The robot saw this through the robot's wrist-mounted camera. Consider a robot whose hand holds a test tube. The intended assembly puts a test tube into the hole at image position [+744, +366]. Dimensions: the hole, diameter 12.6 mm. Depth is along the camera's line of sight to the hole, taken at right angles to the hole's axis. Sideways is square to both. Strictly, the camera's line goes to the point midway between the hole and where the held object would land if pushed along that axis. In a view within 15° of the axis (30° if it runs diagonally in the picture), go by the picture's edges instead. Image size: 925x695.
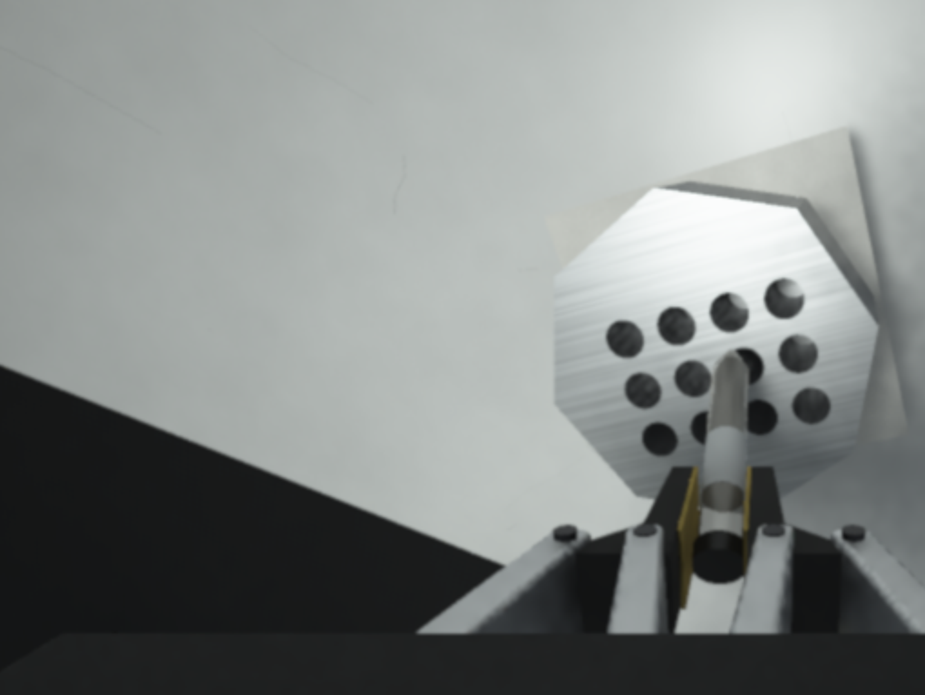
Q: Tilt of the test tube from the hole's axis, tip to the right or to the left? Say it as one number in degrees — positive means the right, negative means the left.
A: -14

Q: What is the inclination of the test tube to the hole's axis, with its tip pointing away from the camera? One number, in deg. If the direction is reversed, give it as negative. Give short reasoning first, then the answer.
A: Tip at (731, 352)
50 mm back along its center line: (725, 461)
If it were straight, that would be at (701, 404)
The difference has a component of 44.1 px further from the camera
At about 3.59 px/mm, that's 44.1 / 3.59 = 12.3 mm
Its back end leans asin(12.3 / 50) = 14° that way, so its tip points nearer to the camera
=> -14

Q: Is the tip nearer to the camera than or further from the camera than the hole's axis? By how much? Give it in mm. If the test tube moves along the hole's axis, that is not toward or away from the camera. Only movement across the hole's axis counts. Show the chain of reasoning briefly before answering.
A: Tip at (731, 352), hole at (744, 366)
Gap along the axis ≈ 4.6 mm
Pushed straight in, it lands at (733, 349)
Its miss has a component of 9.9 px nearer to the camera
Scale that way ≈ 3.02 px/mm
Offset = 9.9 / 3.02 = 3.3 mm
=> 3.3 mm nearer

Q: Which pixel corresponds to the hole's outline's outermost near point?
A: (753, 350)

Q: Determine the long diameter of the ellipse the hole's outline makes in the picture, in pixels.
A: 39

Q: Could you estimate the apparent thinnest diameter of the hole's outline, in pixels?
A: 37

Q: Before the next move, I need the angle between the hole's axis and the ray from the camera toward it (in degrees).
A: 18

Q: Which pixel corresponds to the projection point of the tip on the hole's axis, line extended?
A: (742, 370)
